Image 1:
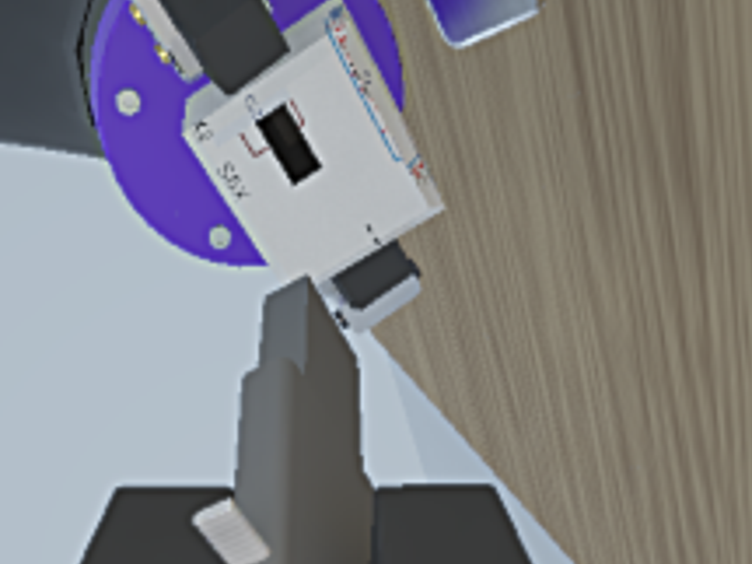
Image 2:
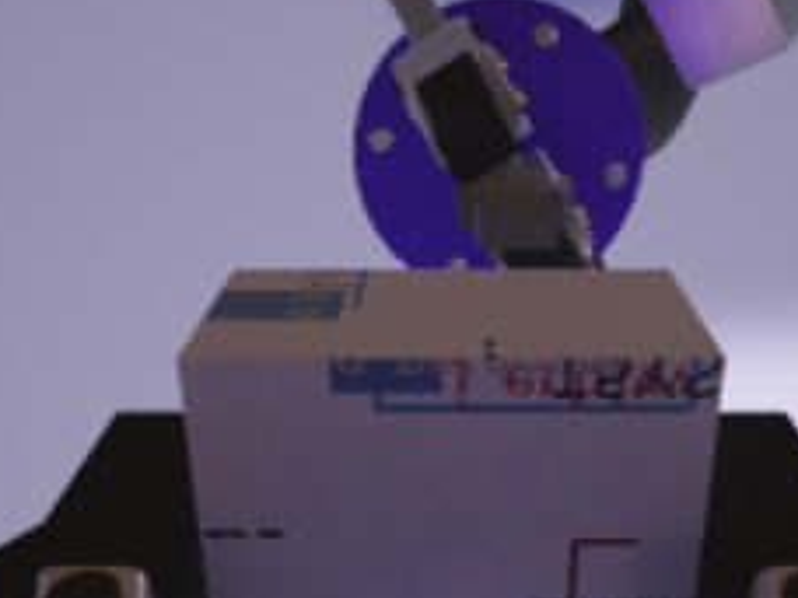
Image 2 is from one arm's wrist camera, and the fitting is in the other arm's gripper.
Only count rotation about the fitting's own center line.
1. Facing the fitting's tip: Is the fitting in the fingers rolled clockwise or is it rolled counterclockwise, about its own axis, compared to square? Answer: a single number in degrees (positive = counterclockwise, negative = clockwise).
-29
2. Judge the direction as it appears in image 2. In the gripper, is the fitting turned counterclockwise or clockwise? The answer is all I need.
clockwise
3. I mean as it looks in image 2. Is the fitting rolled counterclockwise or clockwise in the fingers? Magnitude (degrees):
clockwise, 29°
